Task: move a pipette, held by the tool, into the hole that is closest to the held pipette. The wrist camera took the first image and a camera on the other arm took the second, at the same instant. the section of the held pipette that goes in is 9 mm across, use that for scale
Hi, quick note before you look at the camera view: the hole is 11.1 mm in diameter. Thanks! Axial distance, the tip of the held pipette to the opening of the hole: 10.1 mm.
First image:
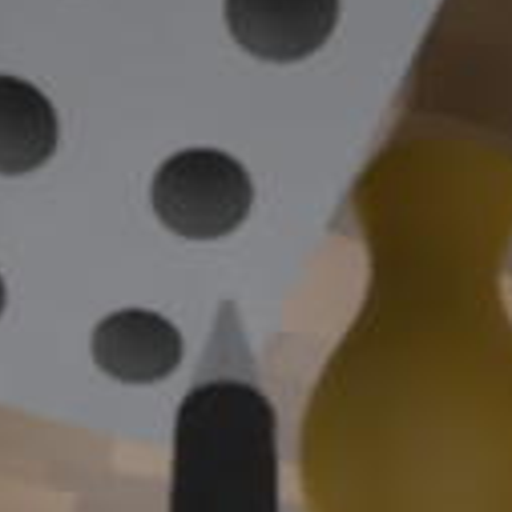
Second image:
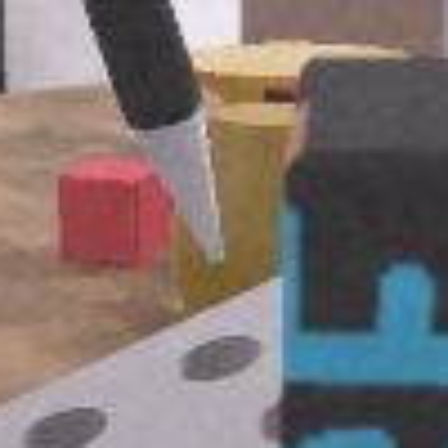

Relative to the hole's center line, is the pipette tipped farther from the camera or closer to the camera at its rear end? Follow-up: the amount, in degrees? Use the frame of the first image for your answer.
4 deg closer

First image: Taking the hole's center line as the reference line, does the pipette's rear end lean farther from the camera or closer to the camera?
closer

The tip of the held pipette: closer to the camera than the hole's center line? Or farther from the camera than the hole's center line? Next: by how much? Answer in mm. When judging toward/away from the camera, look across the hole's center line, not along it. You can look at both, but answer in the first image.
6.8 mm farther

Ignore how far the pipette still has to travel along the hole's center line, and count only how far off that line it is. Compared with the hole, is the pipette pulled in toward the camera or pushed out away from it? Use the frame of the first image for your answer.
Pushed out

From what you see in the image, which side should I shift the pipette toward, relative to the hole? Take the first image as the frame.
The left

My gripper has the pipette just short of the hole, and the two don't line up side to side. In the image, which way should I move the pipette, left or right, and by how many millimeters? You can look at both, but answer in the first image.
Left, 2.9 mm

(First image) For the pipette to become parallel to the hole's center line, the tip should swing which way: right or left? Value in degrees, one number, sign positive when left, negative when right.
1
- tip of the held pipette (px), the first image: (227, 305)
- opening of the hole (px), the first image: (201, 195)
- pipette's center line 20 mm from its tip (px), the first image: (225, 417)
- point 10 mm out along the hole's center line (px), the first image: (200, 249)
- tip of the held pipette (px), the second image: (216, 258)
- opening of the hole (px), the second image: (218, 358)
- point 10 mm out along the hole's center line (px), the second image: (197, 286)
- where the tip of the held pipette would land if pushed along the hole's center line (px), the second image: (236, 328)
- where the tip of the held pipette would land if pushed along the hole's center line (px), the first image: (227, 250)

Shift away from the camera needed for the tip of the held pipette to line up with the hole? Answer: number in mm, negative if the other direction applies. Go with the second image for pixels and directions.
-6.6

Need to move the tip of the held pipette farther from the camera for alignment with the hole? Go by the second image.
no
